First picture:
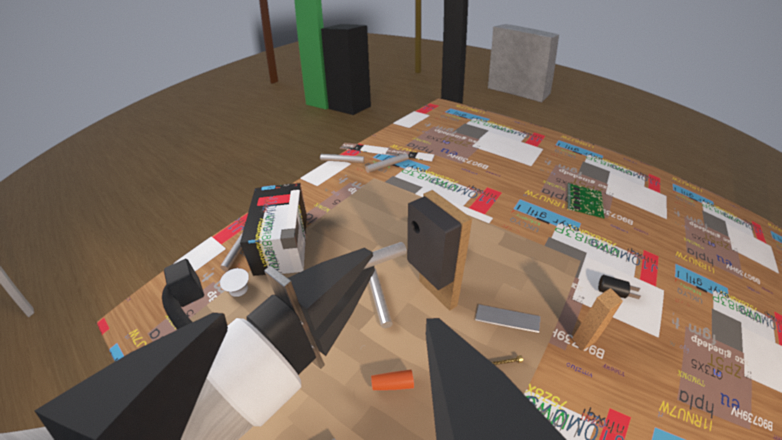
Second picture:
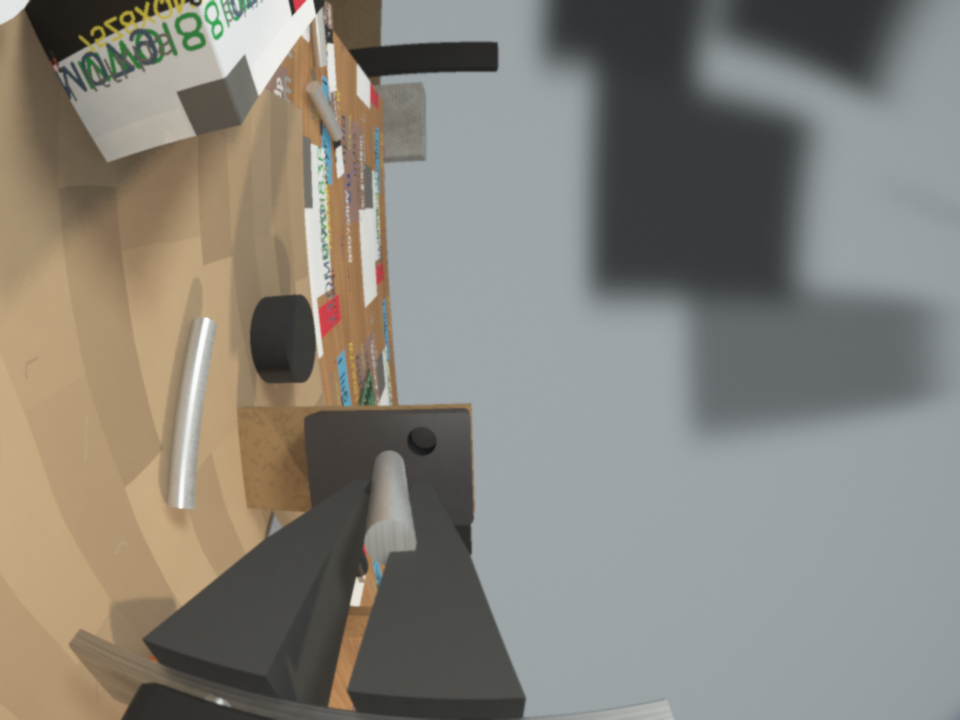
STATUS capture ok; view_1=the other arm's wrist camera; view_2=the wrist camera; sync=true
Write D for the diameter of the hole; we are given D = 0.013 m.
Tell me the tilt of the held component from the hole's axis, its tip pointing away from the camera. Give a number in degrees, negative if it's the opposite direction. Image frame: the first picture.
7

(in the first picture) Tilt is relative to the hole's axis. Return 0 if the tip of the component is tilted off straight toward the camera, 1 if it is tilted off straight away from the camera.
1

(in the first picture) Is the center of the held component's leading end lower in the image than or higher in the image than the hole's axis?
Lower

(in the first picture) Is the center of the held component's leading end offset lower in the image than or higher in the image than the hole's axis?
Lower

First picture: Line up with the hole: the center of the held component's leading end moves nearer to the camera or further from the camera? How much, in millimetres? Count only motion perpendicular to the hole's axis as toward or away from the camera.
5 mm nearer

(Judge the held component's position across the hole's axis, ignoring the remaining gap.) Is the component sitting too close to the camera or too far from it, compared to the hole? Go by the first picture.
Too far

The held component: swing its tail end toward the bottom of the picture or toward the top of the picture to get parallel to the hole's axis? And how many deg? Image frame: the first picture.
6° down
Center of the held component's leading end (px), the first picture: (402, 248)
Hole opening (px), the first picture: (415, 227)
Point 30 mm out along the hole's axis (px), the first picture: (388, 240)
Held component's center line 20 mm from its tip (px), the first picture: (384, 254)
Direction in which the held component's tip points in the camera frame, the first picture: [0.81, -0.24, 0.53]
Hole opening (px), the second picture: (421, 441)
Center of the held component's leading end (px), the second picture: (389, 465)
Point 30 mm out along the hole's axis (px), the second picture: (414, 456)
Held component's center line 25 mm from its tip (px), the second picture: (389, 481)
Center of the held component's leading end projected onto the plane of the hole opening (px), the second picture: (396, 454)
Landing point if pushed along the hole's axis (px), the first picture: (419, 239)

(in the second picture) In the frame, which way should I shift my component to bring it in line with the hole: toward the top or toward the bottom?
top

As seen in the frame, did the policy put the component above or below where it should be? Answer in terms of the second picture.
Below

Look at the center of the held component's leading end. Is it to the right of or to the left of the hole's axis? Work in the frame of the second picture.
Left

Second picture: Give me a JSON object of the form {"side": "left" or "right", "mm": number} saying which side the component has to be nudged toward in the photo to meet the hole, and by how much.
{"side": "right", "mm": 11}
